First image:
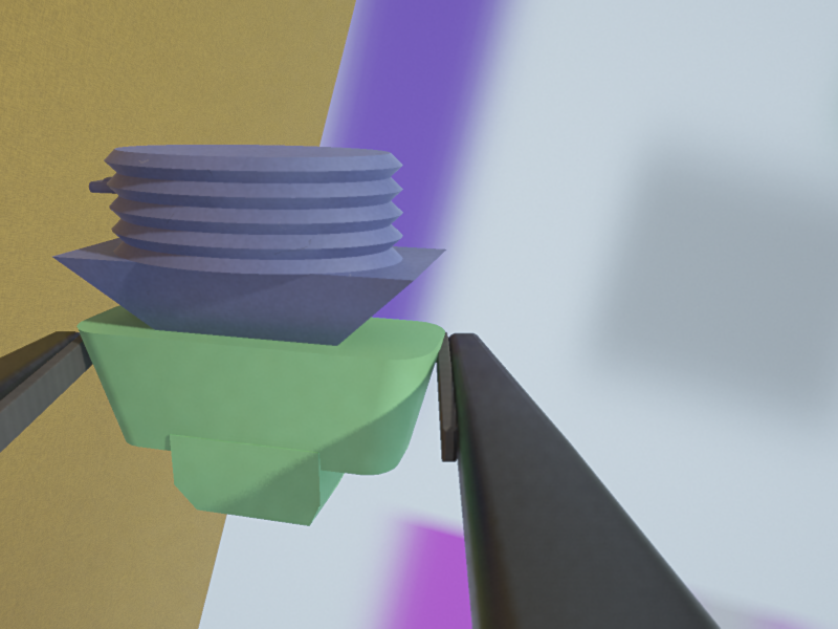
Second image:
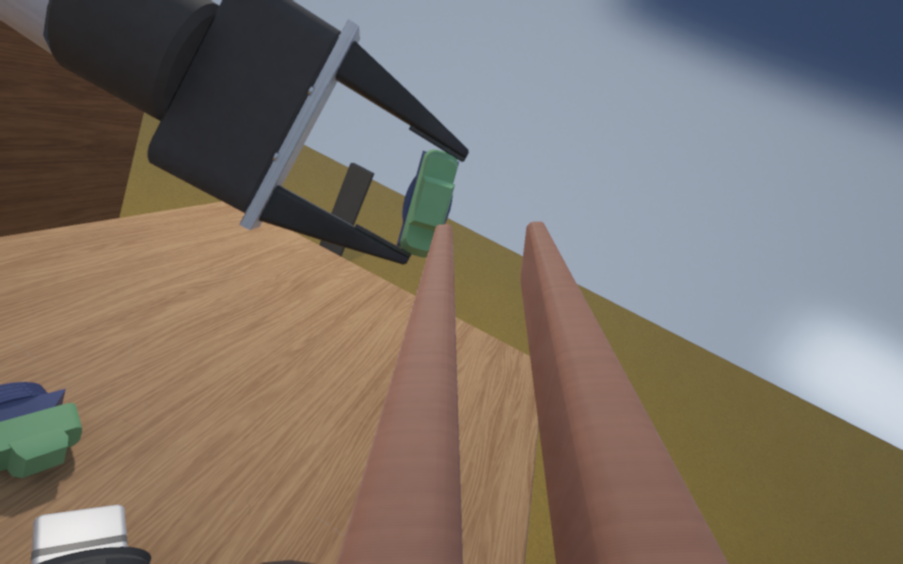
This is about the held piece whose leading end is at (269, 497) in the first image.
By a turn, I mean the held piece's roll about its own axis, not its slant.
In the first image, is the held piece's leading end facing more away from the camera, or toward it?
away
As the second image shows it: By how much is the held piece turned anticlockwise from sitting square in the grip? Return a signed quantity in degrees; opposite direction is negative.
14
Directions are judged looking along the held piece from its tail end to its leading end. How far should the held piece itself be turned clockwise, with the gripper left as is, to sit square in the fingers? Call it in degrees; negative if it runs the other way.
-14
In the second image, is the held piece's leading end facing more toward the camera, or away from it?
toward
